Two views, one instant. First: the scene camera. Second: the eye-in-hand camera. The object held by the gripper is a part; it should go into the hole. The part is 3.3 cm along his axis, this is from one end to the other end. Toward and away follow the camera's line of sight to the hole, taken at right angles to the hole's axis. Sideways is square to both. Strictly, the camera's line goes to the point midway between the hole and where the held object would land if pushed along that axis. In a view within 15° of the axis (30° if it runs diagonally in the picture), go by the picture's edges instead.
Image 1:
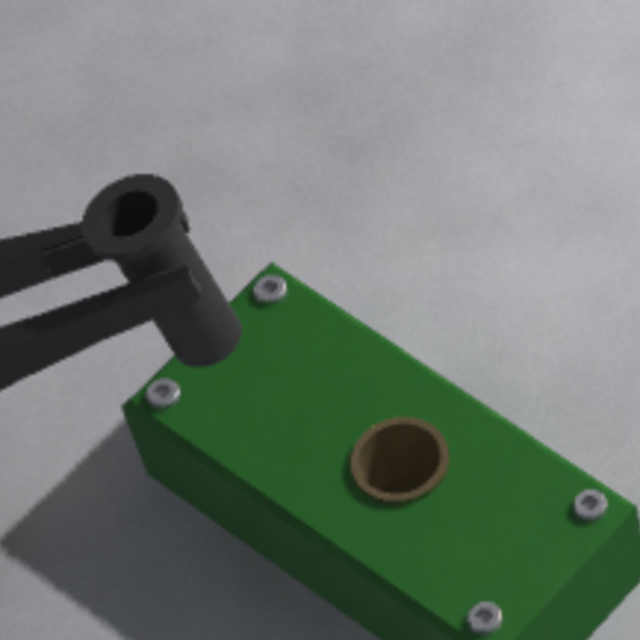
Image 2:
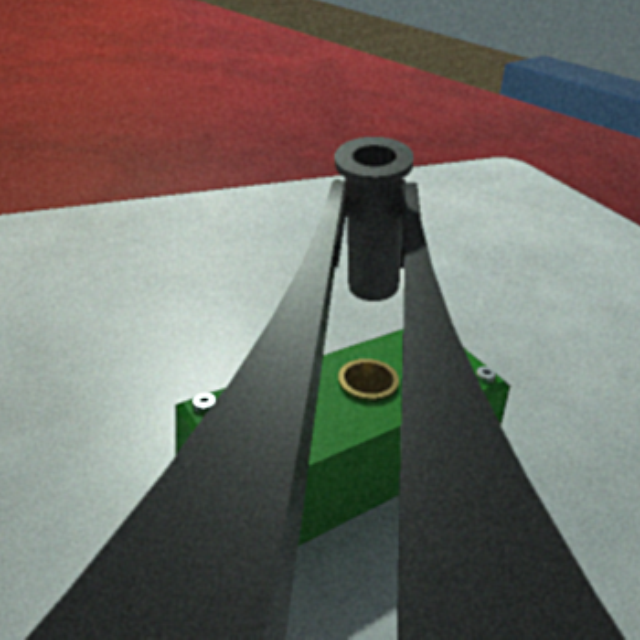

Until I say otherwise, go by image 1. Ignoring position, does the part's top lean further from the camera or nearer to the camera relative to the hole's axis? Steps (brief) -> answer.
Leading end at [207, 338]
30 mm back along its center line: [137, 225]
If it were straight, that would be at [170, 231]
The difference has a component of 18.0 px further from the camera
At about 5.21 px/mm, that's 18.0 / 5.21 = 3.5 mm
Its top leans asin(3.5 / 30) = 7° that way, so its leading end points nearer to the camera
Answer: Further
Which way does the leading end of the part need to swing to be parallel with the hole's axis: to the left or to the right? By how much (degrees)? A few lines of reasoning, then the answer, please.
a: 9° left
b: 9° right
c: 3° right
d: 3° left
Leading end at [207, 338]
30 mm back along its center line: [137, 225]
If it were straight, that would be at [170, 231]
The difference has a component of 30.5 px to the left
At about 6.67 px/mm, that's 30.5 / 6.67 = 4.6 mm
Its top leans asin(4.6 / 30) = 9° that way, so its leading end points to the right
Answer: a
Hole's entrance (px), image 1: [399, 458]
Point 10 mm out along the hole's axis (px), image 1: [391, 427]
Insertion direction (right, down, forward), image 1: [0.01, 0.57, 0.82]
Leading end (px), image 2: [373, 284]
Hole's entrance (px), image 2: [368, 377]
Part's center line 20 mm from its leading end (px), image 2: [374, 209]
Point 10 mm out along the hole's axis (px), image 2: [372, 347]
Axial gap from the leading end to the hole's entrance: 44.0 mm
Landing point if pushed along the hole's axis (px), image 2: [353, 438]
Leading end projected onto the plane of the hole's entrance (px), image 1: [256, 479]
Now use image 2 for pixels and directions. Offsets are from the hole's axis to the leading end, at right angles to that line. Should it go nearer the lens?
No
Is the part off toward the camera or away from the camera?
toward the camera
